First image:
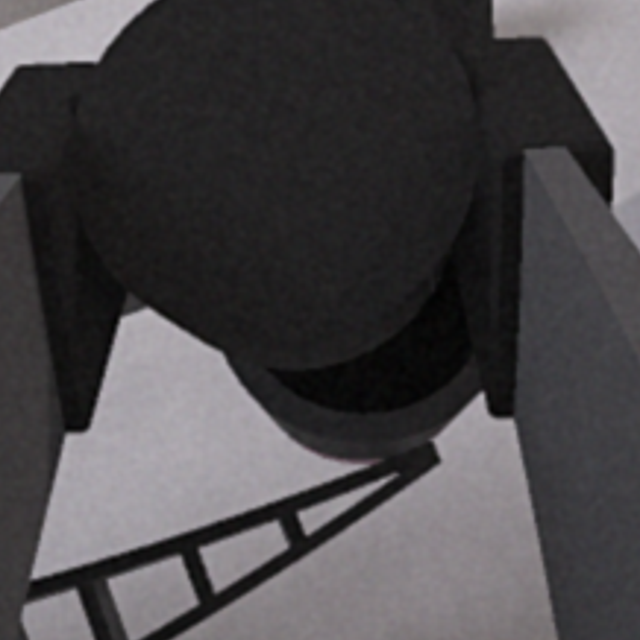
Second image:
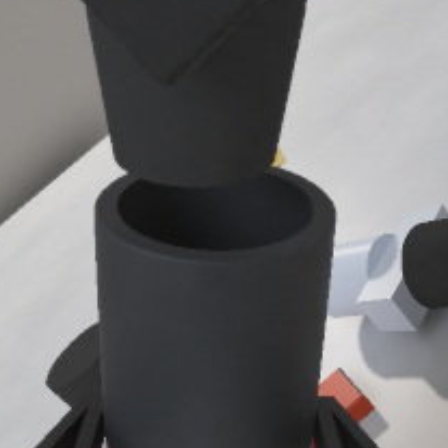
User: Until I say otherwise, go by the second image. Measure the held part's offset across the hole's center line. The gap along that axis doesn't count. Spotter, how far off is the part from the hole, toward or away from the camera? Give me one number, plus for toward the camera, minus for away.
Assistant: +4.8 mm

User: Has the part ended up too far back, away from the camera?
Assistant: No

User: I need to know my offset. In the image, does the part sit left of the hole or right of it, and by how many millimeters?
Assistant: Left of it, 2.9 mm

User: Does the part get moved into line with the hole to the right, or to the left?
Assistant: right

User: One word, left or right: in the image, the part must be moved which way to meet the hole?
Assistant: right
